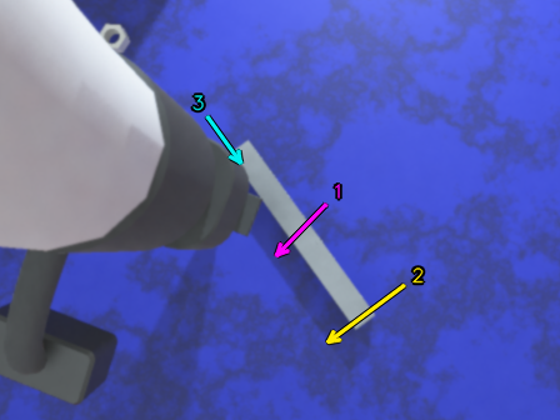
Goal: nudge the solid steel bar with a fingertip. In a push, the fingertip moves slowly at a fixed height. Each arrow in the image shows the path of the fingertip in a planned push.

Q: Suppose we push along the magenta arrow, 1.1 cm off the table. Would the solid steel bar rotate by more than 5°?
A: Yes.
